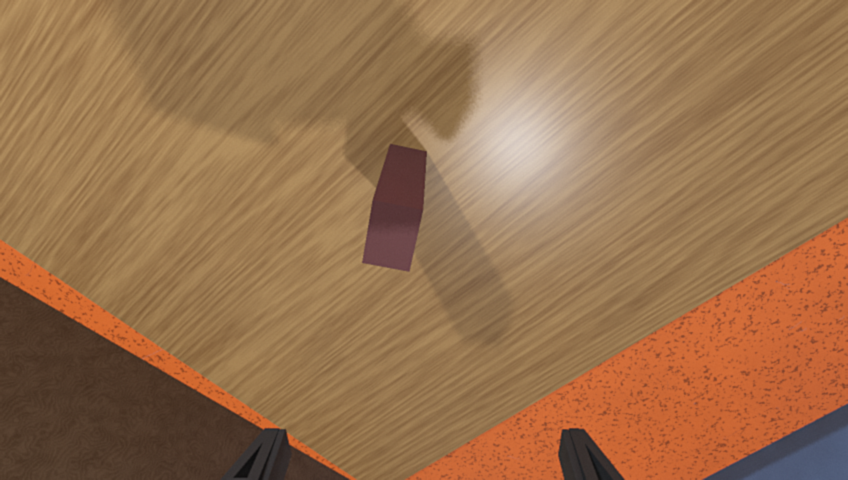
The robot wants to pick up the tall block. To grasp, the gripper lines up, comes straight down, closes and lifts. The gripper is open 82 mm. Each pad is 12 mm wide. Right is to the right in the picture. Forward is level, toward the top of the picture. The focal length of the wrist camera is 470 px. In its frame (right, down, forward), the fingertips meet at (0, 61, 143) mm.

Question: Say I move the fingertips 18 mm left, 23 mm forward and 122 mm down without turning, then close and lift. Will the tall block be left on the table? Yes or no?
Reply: No

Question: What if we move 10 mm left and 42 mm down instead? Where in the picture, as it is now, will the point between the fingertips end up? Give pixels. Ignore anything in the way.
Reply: (400, 348)

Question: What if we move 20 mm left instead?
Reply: (356, 439)

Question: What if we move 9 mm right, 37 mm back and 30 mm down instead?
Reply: (448, 442)

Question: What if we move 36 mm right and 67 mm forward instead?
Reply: (573, 247)

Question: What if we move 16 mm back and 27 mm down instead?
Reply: (425, 409)

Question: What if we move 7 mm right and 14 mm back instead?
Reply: (444, 471)

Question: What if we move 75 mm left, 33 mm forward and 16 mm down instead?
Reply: (178, 317)
